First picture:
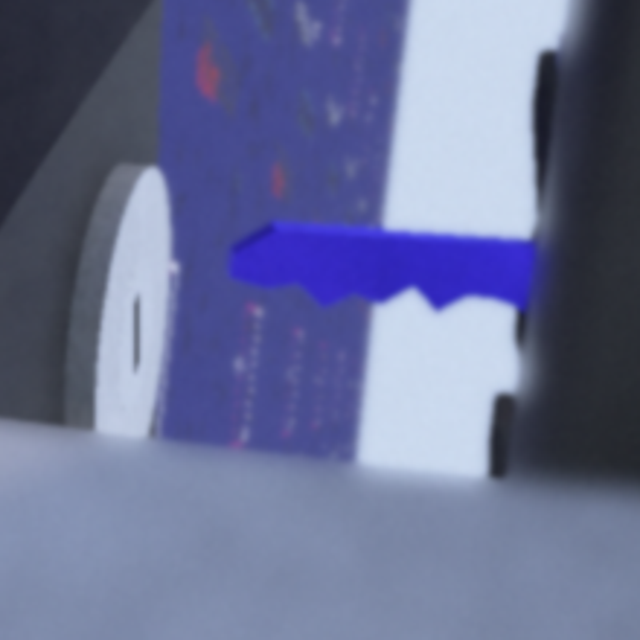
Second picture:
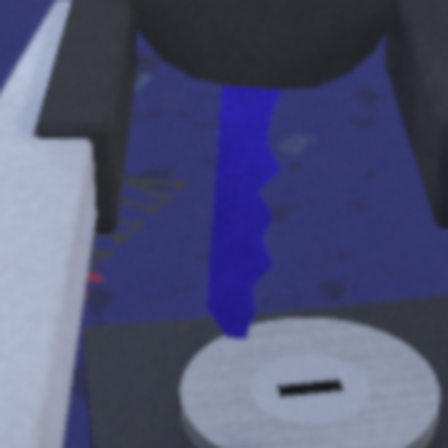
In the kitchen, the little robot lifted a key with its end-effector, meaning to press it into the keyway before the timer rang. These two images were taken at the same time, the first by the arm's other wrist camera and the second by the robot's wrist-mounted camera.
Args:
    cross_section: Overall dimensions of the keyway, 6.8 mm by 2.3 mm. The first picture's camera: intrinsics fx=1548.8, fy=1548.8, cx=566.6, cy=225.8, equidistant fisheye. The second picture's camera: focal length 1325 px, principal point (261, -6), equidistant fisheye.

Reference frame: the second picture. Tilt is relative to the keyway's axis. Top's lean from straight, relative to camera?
21° away from the camera.
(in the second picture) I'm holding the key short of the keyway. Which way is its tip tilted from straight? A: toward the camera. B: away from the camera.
A
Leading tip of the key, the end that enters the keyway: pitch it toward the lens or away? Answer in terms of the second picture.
Away
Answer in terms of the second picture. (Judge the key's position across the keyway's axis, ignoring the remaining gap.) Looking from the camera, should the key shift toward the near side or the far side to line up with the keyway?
Far side
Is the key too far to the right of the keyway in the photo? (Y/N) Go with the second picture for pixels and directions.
N
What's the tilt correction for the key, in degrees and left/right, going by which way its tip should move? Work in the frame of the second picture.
3° right
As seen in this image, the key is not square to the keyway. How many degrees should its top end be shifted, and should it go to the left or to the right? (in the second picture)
3 degrees, to the left
